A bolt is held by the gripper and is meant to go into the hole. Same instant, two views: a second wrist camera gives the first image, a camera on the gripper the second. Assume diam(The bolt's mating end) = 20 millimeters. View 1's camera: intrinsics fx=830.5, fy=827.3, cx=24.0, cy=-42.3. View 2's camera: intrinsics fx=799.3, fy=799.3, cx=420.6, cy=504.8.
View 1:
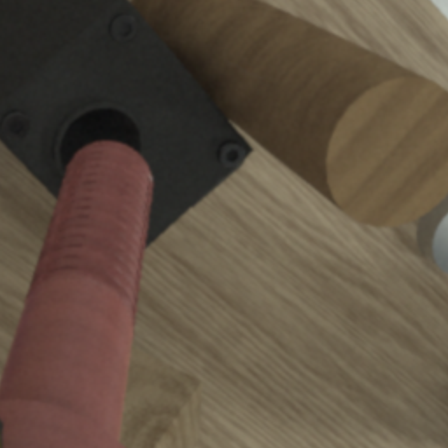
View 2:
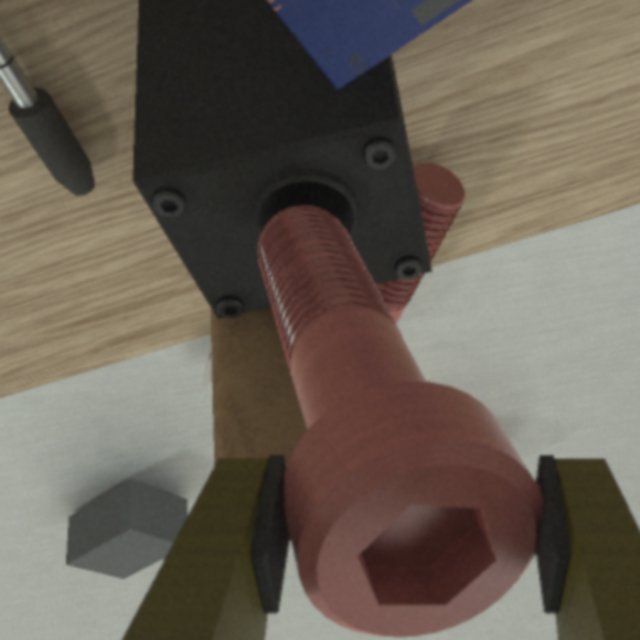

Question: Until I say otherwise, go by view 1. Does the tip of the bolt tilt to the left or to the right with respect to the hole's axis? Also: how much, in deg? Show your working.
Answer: Tip at x=109, y=178
50 mm back along its center line: x=76, y=326
If it were straight, that would be at x=201, y=304
The difference has a component of 115.6 px to the left
At about 5.55 px/mm, that's 115.6 / 5.55 = 20.8 mm
Its back end leans asin(20.8 / 50) = 25° that way, so its tip points to the right
=> 25° right
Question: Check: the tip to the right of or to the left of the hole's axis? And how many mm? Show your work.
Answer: Tip at x=109, y=178, hole at x=100, y=148
Gap along the axis ≈ 11.4 mm
Pushed straight in, it lands at x=95, y=157
Its miss has a component of 5.6 px to the left
Scale that way ≈ 3.96 px/mm
Offset = 5.6 / 3.96 = 1.4 mm
=> 1.4 mm left
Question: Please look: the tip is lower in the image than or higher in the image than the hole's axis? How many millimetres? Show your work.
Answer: Tip at x=109, y=178, hole at x=100, y=148
Gap along the axis ≈ 11.4 mm
Pushed straight in, it lands at x=95, y=157
Its miss has a component of 8.7 px toward the bottom of the picture
Scale that way ≈ 3.85 px/mm
Offset = 8.7 / 3.85 = 2.3 mm
=> 2.3 mm lower
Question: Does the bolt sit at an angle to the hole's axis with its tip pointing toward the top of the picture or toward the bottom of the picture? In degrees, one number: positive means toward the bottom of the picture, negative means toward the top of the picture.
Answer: -5
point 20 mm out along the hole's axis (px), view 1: x=128, y=184
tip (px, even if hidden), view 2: x=303, y=250
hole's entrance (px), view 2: x=307, y=219
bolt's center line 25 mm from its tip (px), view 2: x=324, y=300
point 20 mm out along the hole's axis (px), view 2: x=314, y=289
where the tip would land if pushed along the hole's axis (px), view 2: x=300, y=211
